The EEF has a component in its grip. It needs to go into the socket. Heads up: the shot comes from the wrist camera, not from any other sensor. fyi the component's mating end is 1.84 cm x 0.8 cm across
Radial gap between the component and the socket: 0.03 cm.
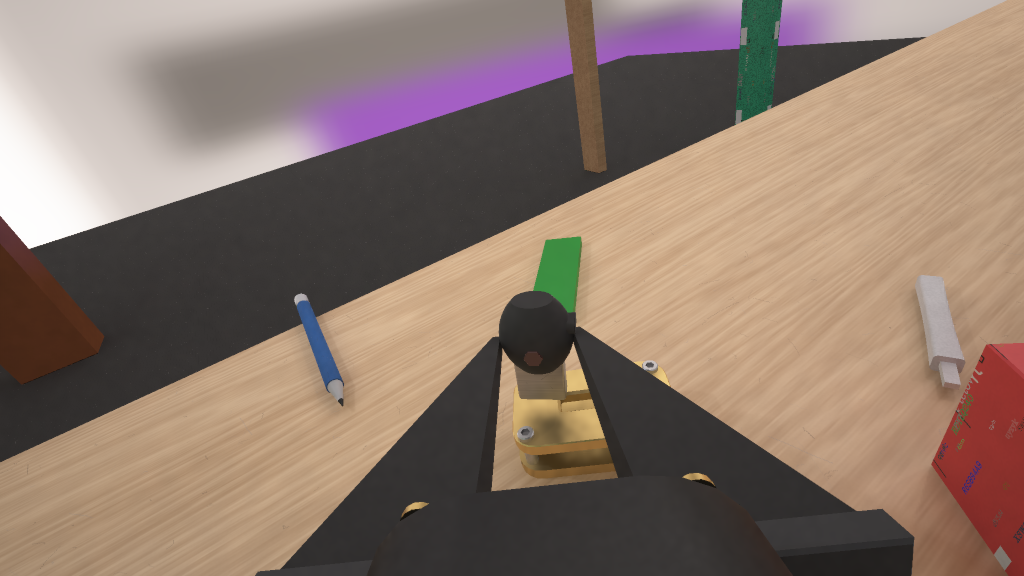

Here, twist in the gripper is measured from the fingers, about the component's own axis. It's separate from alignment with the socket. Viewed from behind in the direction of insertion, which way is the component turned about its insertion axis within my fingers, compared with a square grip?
Clockwise
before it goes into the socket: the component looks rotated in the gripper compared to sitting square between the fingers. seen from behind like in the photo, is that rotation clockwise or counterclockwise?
clockwise
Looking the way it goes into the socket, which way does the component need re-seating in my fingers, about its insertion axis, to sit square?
Counterclockwise
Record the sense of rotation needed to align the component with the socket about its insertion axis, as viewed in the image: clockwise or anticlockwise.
anticlockwise
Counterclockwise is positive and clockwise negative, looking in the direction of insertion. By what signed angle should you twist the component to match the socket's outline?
+8°
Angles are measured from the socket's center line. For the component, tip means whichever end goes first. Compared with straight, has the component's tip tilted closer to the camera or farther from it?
Closer to the camera.
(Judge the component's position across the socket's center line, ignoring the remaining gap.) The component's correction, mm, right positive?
15 mm
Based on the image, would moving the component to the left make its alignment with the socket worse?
Yes
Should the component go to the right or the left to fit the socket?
It should go to the right.
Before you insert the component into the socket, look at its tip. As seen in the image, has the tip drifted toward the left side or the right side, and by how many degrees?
The left side, 4 degrees
